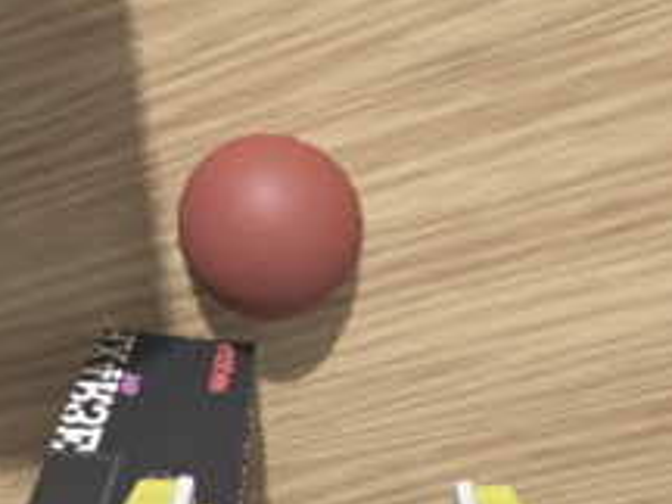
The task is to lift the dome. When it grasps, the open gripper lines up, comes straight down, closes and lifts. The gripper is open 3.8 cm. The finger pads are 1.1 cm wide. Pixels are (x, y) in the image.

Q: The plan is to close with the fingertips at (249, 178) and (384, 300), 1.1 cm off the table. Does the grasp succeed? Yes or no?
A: No
